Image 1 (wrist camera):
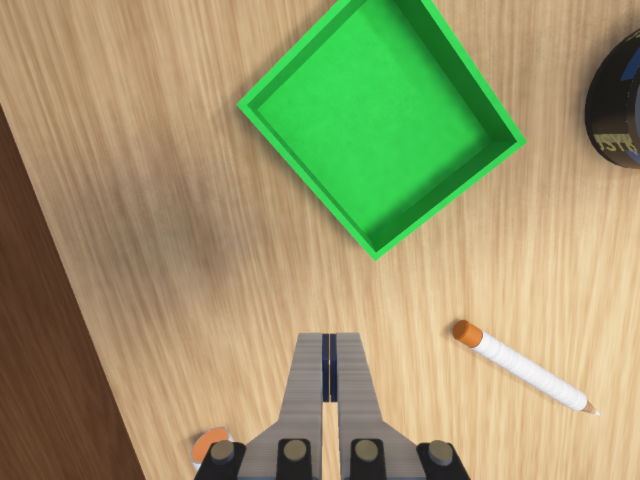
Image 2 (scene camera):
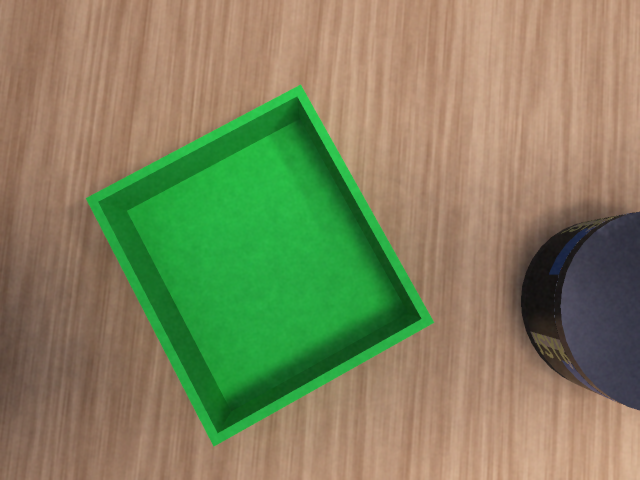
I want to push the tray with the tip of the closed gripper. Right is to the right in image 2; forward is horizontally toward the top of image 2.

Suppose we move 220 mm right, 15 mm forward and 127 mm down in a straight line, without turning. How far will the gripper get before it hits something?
About 205 mm
